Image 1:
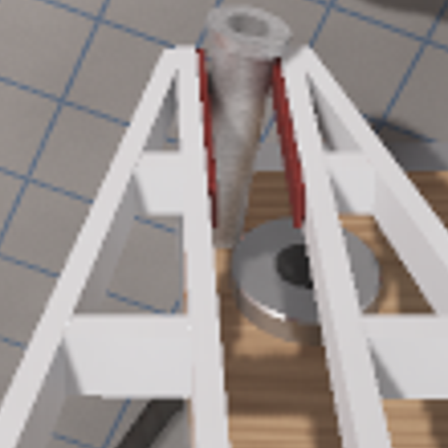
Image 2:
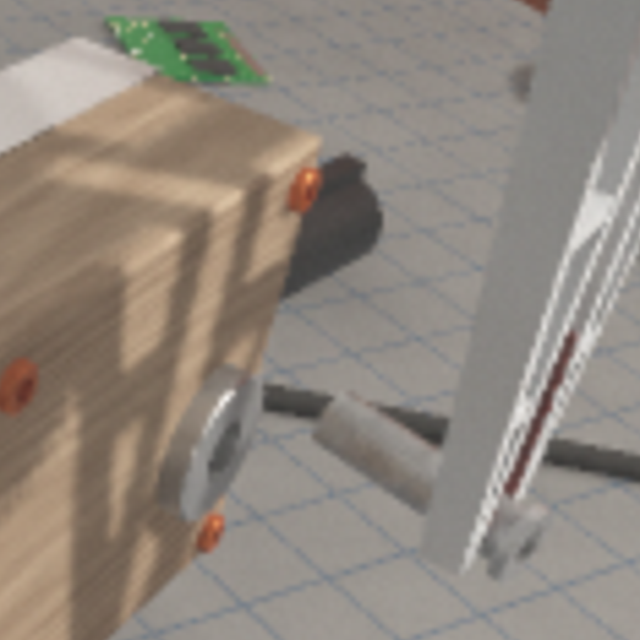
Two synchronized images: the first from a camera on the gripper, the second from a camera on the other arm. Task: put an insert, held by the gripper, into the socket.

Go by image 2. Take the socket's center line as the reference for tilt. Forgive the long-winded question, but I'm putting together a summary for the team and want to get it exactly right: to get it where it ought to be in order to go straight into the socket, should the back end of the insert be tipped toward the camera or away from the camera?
Away

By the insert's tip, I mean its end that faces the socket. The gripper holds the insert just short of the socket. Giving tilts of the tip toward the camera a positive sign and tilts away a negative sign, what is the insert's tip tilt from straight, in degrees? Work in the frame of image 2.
-5.7°

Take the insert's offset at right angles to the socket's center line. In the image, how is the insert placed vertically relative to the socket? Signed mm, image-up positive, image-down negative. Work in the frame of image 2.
+10.5 mm

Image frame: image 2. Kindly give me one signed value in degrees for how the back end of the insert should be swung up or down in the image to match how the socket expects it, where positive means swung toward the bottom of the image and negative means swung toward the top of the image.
-9.2°

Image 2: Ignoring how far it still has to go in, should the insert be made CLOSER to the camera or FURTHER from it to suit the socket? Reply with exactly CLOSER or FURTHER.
CLOSER
